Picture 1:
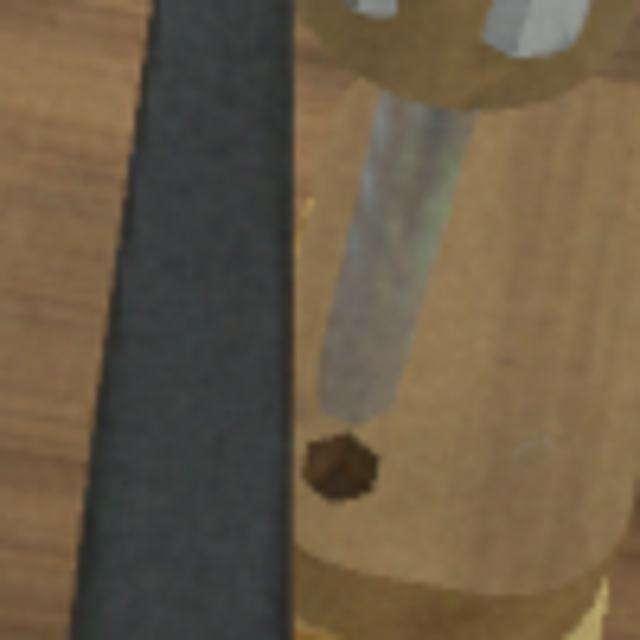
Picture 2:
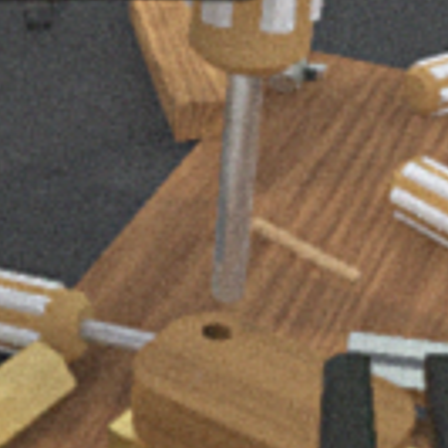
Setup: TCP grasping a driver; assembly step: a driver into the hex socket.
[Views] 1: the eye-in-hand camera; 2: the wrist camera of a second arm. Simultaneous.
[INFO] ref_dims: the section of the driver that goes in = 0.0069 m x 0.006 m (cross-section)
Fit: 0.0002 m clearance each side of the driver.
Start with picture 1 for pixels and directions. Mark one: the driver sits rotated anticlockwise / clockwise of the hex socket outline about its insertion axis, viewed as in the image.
anticlockwise

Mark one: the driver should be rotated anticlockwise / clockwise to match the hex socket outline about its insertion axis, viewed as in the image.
clockwise

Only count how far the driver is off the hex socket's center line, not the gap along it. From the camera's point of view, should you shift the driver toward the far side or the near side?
The near side

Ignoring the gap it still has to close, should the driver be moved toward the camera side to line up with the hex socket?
Yes

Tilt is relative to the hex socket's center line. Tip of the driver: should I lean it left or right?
Right.

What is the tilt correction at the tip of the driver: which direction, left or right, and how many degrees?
Right, 3°

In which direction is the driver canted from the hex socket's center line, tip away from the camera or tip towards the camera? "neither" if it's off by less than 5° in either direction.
neither

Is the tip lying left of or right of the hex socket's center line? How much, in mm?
0 mm

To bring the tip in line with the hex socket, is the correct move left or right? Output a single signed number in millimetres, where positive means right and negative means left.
0
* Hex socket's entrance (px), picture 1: (340, 468)
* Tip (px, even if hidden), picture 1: (353, 393)
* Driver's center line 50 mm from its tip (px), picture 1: (447, 29)
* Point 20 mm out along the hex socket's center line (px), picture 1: (356, 355)
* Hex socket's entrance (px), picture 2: (216, 332)
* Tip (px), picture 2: (227, 294)
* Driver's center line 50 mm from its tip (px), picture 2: (246, 75)
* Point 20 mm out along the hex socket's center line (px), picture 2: (224, 252)
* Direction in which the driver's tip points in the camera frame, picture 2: [-0.11, 0.85, 0.52]
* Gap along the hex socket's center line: 10 mm
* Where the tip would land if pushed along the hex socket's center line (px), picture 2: (223, 335)
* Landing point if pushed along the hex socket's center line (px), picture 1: (345, 450)

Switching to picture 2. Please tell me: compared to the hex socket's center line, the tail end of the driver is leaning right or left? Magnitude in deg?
Left, 1°

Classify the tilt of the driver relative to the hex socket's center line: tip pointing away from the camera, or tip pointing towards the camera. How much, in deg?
Away, 3°

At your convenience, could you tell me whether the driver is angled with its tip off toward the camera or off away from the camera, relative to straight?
Away
